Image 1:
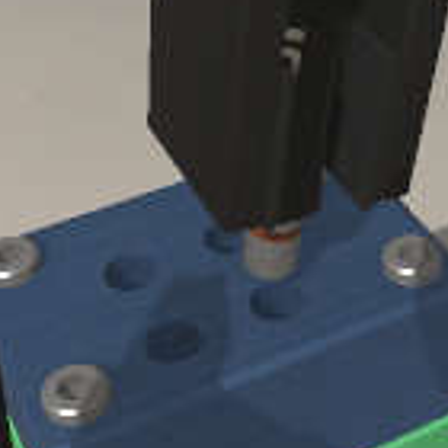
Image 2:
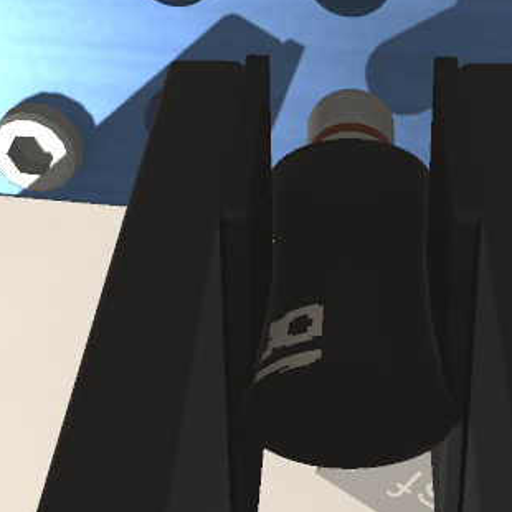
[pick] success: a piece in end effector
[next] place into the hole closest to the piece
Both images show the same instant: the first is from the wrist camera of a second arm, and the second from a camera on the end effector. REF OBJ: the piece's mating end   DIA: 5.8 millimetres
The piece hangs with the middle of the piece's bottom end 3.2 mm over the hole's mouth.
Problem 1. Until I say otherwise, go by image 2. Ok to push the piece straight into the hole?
Not yet. Swing the piece's rear end 9° left and 3° farther from the camera, pivoting on its leading end. Shift the piece 2.6 mm farther from the camera. Then push it straight in.
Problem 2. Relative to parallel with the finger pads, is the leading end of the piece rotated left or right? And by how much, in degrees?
0°
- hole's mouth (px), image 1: [276, 300]
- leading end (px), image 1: [269, 263]
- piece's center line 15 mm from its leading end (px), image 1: [283, 146]
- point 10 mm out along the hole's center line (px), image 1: [272, 231]
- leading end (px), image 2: [350, 125]
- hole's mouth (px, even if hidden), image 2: [350, 135]
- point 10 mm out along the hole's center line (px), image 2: [324, 208]
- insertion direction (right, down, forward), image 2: [0.19, -0.44, 0.88]
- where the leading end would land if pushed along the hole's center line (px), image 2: [358, 103]
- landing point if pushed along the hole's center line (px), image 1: [270, 284]
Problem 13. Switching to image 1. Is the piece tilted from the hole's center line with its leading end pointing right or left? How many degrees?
8° left
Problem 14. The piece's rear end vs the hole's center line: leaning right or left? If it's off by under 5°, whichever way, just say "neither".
right
